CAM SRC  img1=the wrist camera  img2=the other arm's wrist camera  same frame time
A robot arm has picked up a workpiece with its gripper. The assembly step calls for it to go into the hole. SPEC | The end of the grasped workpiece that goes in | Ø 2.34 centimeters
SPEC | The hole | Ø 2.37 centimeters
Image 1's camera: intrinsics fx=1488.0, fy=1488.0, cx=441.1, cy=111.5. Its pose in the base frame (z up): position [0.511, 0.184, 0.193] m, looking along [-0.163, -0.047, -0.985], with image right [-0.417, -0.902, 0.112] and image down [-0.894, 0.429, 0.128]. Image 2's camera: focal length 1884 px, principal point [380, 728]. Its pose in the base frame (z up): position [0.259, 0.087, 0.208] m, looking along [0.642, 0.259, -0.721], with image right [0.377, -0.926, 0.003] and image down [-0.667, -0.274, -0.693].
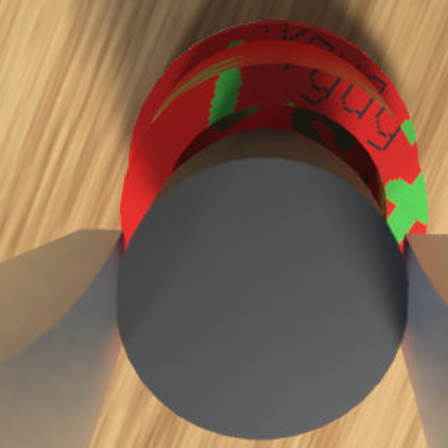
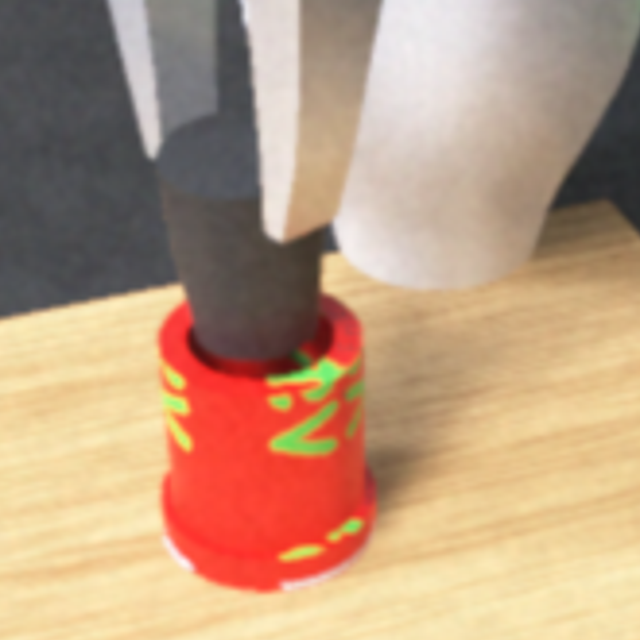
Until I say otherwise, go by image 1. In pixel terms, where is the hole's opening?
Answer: [275, 215]
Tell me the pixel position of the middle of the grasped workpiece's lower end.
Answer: [265, 218]
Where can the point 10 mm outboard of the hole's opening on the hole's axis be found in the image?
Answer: [275, 235]
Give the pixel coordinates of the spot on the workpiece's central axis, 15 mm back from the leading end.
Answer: [265, 256]
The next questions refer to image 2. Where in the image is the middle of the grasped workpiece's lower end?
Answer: [255, 323]
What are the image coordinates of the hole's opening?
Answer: [260, 336]
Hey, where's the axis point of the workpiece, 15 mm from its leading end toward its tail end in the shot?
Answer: [248, 240]
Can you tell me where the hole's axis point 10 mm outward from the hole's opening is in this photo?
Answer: [257, 281]
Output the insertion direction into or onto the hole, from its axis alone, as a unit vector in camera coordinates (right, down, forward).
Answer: [0.00, 0.69, 0.72]
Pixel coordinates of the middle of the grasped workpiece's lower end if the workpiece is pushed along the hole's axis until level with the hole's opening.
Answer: [256, 333]
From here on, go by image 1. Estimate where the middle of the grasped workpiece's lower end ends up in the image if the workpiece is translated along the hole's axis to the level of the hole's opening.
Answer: [266, 215]
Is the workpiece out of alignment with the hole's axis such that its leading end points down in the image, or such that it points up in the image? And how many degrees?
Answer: 2° up
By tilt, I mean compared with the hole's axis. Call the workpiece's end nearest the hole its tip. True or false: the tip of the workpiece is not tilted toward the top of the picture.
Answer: False
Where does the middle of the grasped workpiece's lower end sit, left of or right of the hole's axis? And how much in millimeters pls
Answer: 1.0 mm left
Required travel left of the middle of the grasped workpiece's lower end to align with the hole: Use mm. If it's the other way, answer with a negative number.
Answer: -1.0
